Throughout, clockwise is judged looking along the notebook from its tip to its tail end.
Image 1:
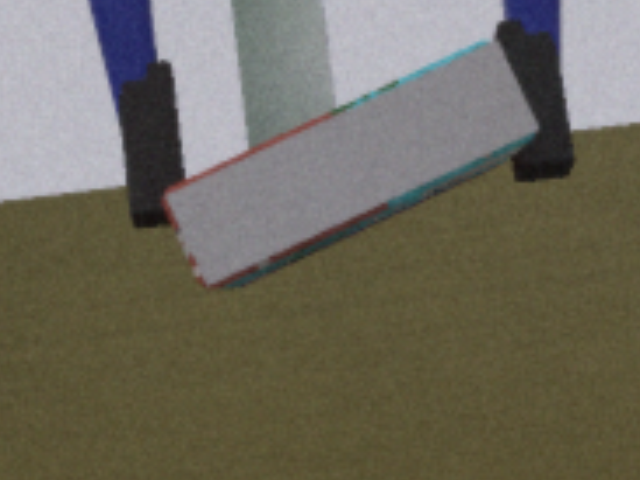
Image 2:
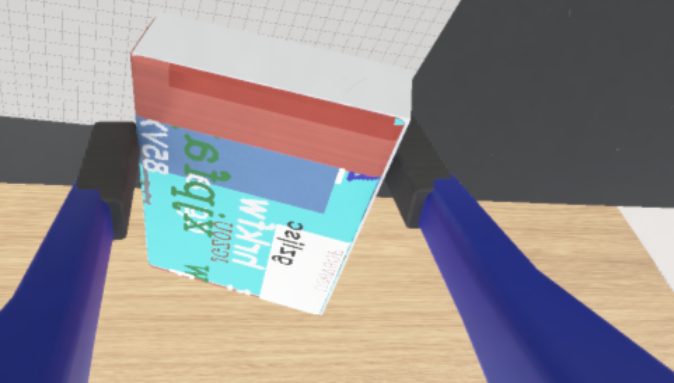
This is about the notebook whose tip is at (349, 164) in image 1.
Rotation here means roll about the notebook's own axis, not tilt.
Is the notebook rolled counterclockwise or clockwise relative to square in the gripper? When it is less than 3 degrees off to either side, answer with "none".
counterclockwise
